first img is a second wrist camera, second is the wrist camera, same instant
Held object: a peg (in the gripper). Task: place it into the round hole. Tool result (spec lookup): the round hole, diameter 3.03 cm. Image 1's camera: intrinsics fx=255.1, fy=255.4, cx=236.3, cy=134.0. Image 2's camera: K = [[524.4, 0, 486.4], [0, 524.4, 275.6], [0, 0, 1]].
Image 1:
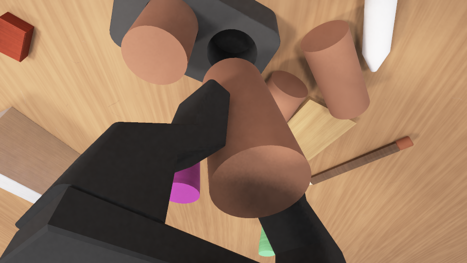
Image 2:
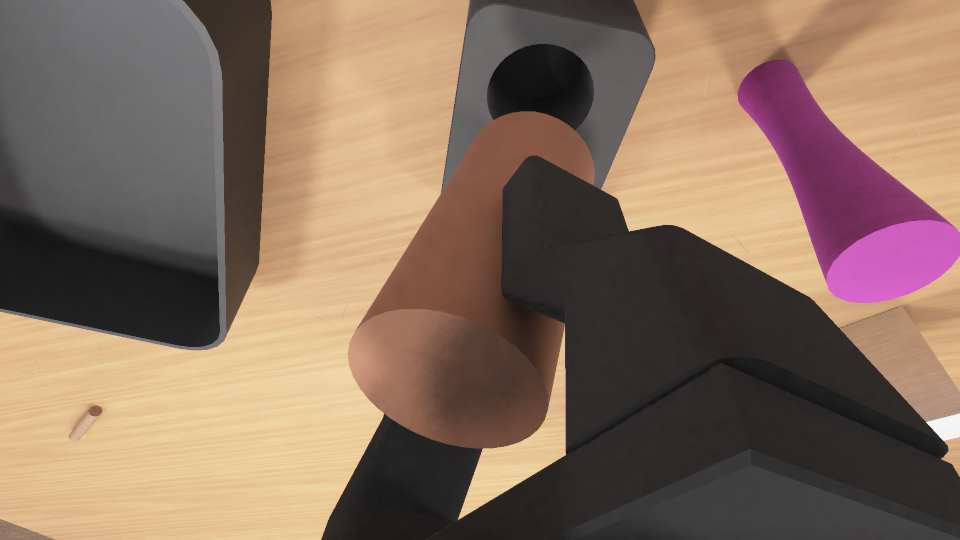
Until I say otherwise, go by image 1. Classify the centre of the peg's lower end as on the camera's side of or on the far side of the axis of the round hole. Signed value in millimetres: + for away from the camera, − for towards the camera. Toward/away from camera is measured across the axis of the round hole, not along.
-3.5
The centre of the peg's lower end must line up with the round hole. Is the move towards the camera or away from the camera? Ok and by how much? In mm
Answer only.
3.5 mm away
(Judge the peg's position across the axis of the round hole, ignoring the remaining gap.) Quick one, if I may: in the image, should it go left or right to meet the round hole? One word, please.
left
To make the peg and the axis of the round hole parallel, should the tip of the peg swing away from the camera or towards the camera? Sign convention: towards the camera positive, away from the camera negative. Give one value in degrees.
11.2
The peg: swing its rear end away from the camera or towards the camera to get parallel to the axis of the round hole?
Away
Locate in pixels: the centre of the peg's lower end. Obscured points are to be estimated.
(232, 87)
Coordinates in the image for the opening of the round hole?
(232, 54)
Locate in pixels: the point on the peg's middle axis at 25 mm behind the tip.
(240, 114)
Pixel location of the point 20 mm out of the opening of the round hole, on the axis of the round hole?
(230, 72)
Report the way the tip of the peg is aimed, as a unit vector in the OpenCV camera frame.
[-0.14, -0.59, 0.80]
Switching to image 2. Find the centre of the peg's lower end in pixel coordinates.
(529, 173)
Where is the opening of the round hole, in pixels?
(540, 97)
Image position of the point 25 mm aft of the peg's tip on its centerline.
(505, 233)
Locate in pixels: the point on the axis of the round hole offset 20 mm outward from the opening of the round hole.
(542, 135)
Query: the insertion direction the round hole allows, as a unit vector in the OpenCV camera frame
[0.03, -0.73, 0.69]
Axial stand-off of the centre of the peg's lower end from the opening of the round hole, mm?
38.1 mm
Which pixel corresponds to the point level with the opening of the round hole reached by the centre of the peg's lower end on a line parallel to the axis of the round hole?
(526, 93)
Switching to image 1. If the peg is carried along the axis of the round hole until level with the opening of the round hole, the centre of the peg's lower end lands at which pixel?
(235, 48)
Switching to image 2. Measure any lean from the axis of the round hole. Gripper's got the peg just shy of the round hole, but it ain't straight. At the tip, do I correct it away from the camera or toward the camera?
Toward
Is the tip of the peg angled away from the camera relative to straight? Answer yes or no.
yes
